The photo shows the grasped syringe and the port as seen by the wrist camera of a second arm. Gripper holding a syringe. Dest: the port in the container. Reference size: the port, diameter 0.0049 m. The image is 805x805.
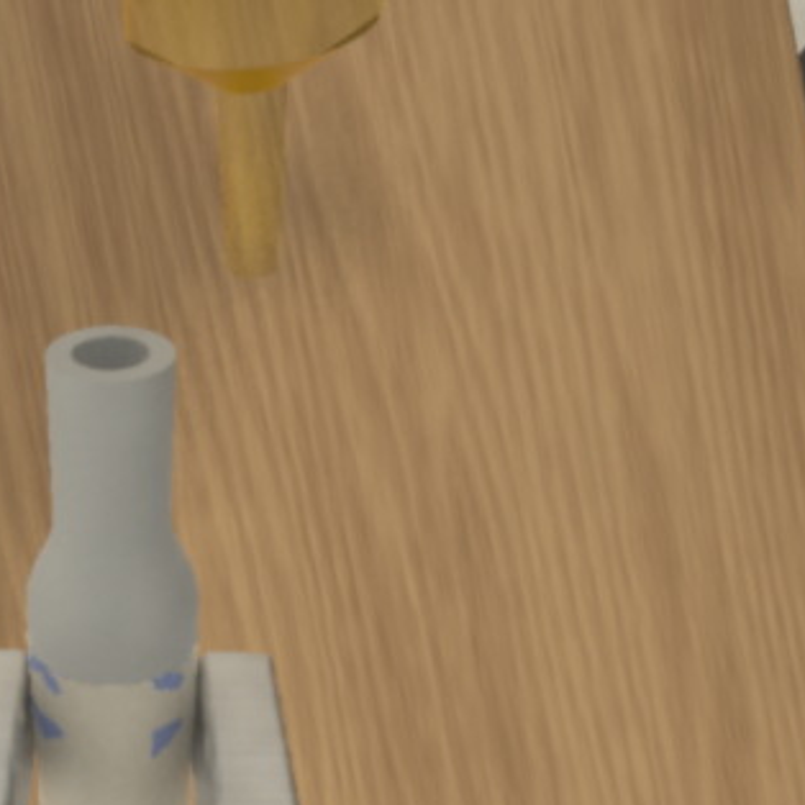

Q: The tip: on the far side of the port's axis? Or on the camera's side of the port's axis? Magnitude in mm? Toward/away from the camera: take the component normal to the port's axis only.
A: Far side, 3.6 mm
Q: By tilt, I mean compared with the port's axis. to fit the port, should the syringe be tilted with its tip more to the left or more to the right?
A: left
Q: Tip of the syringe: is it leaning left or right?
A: Right.
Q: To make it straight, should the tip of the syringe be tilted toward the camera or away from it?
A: The tip should be tilted 8° toward the camera.
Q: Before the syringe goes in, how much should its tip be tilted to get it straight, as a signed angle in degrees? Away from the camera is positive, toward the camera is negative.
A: -8°
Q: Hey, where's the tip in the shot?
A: (252, 265)
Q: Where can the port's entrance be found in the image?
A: (110, 352)
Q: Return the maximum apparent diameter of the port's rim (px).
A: 79 px
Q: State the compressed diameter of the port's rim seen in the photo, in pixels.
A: 34 px
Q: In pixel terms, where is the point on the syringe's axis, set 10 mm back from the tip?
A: (251, 89)
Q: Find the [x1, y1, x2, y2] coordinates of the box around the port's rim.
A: [71, 336, 150, 370]
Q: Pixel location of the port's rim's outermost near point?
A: (108, 370)
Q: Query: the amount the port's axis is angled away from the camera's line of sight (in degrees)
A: 66 deg
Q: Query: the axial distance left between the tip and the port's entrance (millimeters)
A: 4.0 mm
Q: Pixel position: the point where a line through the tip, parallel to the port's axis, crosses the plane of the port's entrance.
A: (247, 330)
